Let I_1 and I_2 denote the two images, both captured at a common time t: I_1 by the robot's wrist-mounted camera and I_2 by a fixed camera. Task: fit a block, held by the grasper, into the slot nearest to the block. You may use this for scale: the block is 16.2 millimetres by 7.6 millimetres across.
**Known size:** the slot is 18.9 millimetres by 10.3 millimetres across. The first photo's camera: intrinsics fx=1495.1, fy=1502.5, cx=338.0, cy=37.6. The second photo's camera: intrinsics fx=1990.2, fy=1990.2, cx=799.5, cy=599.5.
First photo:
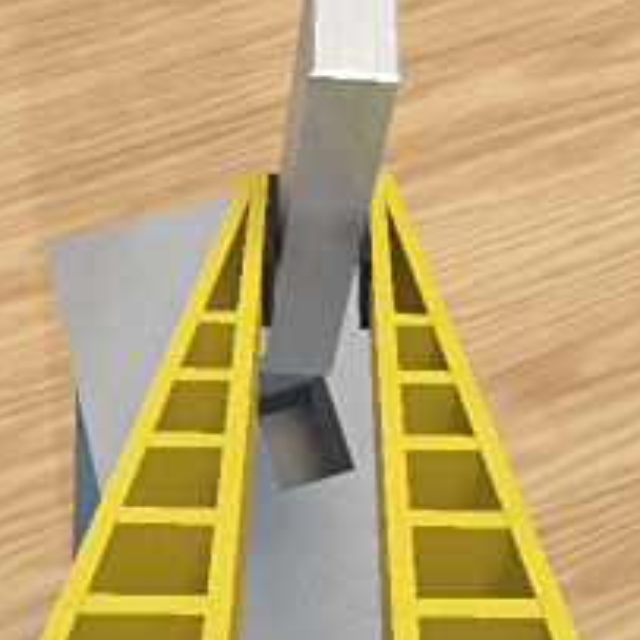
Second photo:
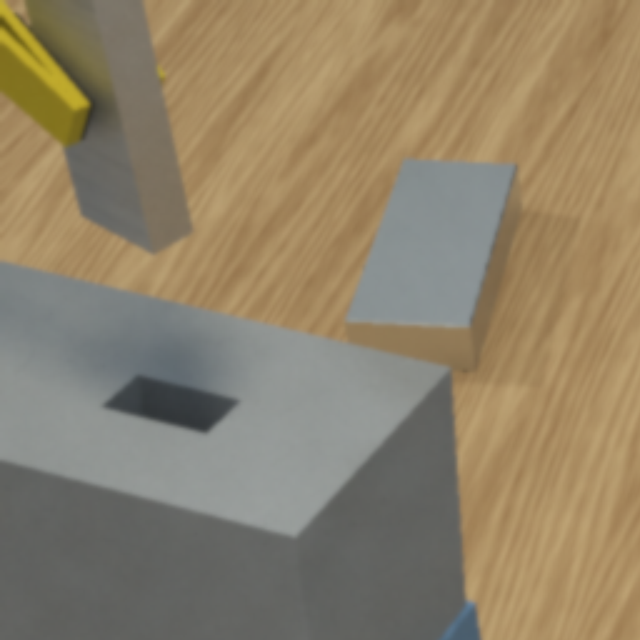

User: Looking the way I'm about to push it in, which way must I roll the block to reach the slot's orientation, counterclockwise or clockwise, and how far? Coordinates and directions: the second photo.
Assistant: Counterclockwise, 18°.
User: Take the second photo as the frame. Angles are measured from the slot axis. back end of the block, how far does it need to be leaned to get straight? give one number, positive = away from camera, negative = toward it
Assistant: +4°
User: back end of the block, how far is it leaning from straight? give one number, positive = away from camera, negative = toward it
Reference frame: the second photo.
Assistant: -4°
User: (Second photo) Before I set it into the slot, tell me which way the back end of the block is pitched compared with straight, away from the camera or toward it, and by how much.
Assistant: Toward the camera by 4°
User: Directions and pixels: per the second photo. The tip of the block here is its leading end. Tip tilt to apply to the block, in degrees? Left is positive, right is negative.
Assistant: +3°
